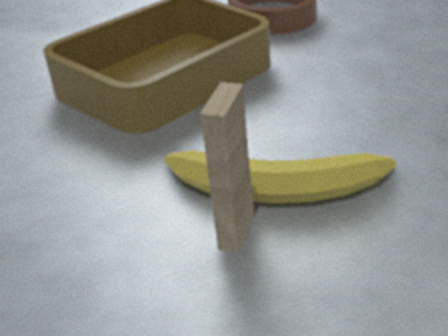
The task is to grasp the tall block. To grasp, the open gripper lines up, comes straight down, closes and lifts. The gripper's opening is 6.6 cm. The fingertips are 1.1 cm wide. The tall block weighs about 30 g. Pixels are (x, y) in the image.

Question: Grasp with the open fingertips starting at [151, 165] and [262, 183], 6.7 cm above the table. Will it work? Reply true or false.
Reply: false
